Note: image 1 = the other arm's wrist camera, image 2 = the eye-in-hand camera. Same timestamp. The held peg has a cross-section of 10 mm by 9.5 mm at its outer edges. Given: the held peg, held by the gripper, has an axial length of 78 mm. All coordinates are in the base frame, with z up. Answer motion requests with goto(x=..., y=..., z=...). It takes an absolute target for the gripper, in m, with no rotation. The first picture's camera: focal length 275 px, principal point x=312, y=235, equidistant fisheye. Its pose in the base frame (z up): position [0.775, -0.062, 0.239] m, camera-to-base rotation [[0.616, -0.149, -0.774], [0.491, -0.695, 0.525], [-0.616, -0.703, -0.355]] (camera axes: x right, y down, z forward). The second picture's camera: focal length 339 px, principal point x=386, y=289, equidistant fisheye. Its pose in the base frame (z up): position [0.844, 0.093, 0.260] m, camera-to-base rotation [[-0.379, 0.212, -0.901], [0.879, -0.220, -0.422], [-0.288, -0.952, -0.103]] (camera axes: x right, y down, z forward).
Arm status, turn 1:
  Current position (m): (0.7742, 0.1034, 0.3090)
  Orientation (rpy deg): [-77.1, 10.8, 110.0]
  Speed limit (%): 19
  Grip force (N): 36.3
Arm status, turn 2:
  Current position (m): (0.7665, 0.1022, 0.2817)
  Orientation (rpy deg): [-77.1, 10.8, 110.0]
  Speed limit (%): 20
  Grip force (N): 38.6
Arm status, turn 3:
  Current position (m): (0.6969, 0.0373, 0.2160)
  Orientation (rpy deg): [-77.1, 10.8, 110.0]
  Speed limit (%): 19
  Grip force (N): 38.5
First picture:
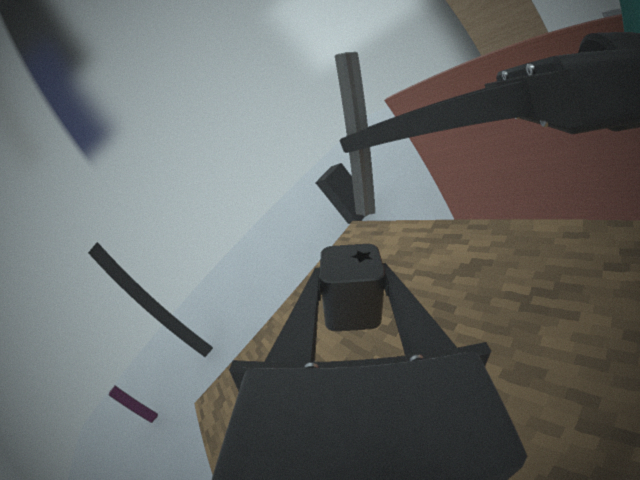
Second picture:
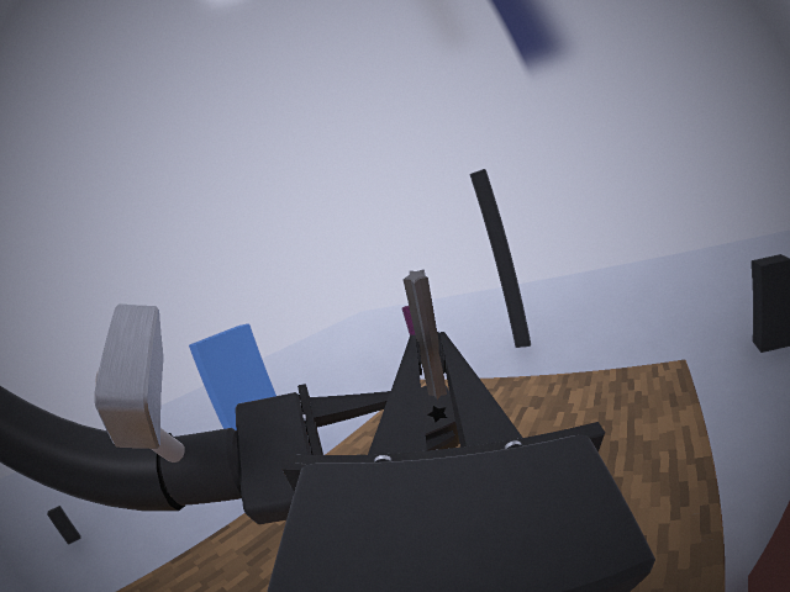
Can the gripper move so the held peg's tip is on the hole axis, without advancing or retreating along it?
goto(x=0.6952, y=0.0363, z=0.2172)
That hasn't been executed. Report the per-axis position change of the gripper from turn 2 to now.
(-0.0696, -0.0649, -0.0657)
